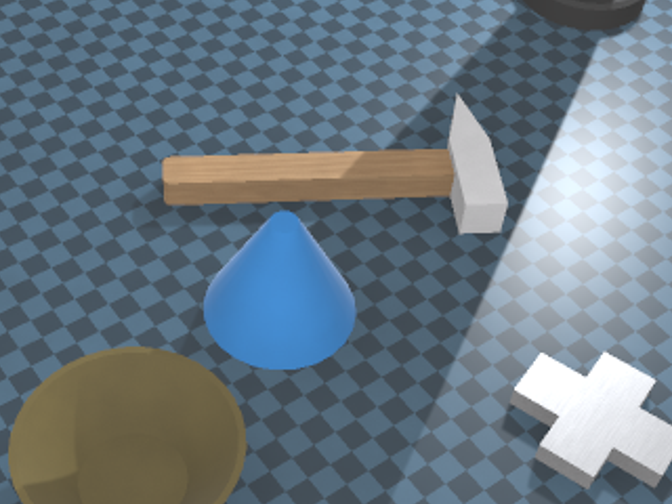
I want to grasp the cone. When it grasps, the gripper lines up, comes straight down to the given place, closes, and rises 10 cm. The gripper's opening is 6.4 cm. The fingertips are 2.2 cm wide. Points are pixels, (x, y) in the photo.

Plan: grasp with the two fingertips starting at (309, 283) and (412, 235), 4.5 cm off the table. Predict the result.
A finger hits the cone on the way in.
